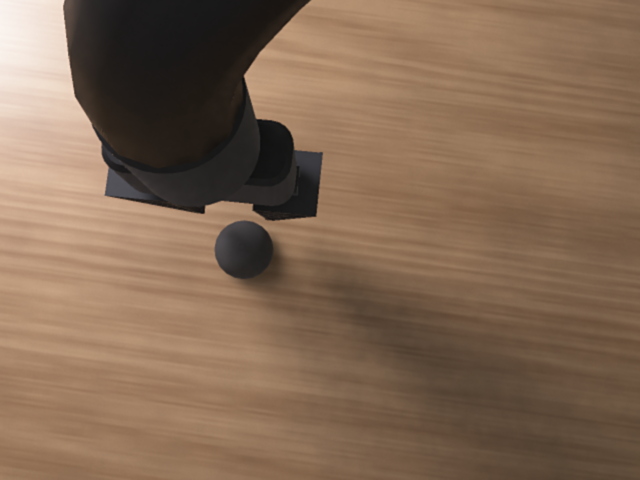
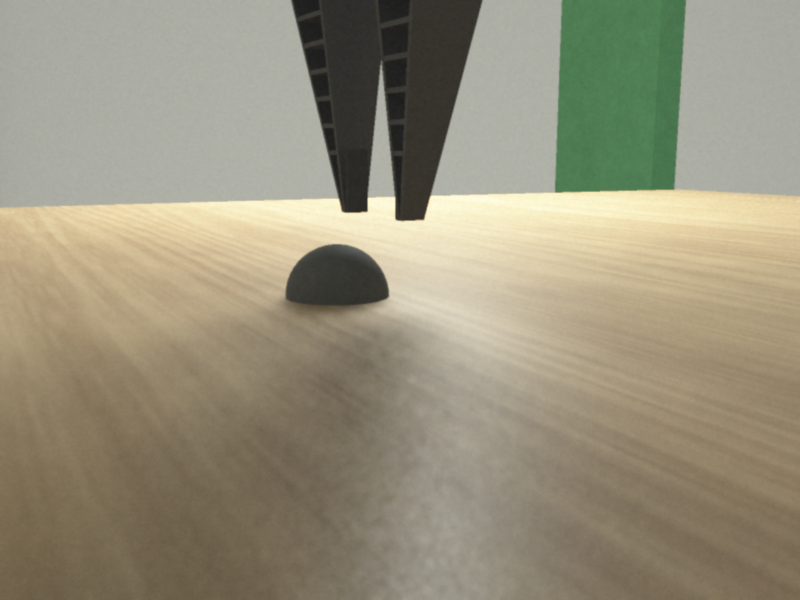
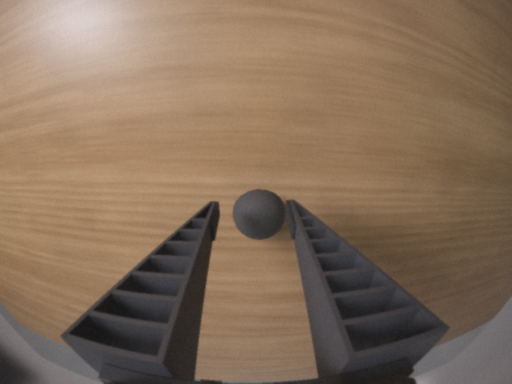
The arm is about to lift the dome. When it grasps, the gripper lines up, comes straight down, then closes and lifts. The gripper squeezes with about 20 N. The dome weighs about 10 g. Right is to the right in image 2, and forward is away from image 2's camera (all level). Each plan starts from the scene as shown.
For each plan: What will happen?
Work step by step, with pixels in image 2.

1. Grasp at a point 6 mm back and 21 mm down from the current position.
Open fingertips: [357, 264] and [406, 277]
Their height above the table: 9 mm
Way in: clear.
The fingers overlap it by 6 mm from their tips.
They meet a corner or a slope.
That's too steep for friction to hold.
Answer: It slips out as the fingers close.

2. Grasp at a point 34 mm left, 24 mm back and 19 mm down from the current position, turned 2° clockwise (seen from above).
Open fingertips: [272, 264] and [309, 278]
Their height above the table: 11 mm
Way in: clear.
The fingers overlap it by 3 mm from their tips.
They meet a corner or a slope.
That's too steep for friction to hold.
Answer: It slips out as the fingers close.
